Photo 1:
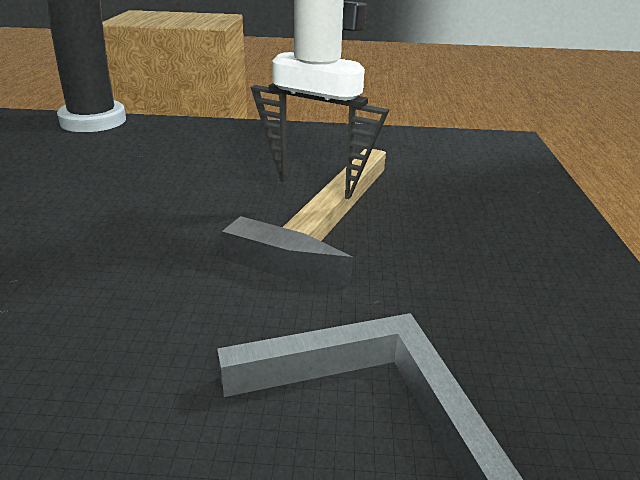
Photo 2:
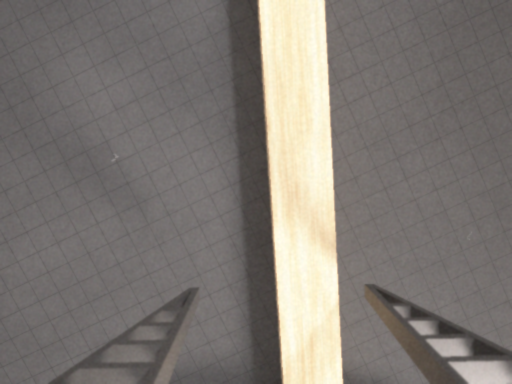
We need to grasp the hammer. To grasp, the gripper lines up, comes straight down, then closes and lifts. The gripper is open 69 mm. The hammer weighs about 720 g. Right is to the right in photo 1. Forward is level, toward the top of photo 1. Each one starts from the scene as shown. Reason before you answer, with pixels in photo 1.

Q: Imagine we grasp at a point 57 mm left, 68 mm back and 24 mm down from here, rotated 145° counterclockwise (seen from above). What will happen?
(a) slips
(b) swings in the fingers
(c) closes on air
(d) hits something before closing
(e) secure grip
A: Open fingertips: (238, 227) and (265, 265)
Their height above the table: 8 mm
Way in: a finger hits the hammer at (265, 244).
Answer: d

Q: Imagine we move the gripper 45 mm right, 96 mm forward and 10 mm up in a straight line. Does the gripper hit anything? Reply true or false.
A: Path of the gripper's tip: (314, 189) to (355, 144)
Height above the table: 32 mm to 42 mm
Nothing is in the way.
Answer: false

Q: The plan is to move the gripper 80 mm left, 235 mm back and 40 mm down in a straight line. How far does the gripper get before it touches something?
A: Path of the gripper's tip: (314, 189) to (189, 401)
Height above the table: 32 mm to -8 mm
After 78 mm, a finger hits the hammer at (251, 219).
Answer: About 78 mm
